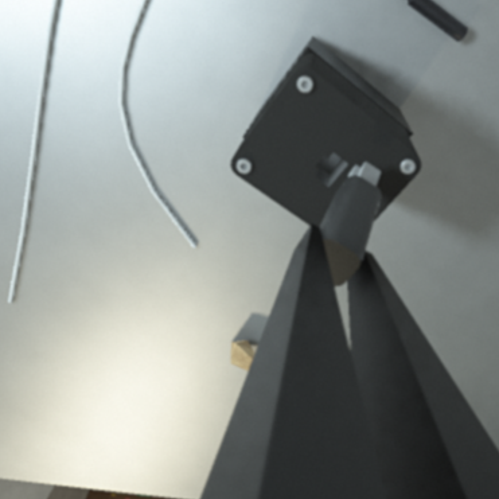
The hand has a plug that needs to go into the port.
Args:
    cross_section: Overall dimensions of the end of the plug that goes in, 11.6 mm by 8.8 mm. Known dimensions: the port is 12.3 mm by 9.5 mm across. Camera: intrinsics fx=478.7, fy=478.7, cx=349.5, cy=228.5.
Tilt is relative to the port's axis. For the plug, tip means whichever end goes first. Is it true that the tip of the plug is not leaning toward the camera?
No
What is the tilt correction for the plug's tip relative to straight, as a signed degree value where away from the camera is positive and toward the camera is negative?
+6°
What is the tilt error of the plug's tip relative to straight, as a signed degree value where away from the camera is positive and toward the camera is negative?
-6°
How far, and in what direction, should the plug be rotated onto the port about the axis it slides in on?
7 degrees clockwise
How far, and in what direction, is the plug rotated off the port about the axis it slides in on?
7 degrees counterclockwise
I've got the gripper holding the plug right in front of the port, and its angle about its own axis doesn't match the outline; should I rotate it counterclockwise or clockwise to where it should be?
Rotate it 7° clockwise.
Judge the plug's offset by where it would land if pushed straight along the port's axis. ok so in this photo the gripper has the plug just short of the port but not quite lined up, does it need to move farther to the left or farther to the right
farther to the left
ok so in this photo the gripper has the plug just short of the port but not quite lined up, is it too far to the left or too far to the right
too far to the right
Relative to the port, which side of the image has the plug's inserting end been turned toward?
Right
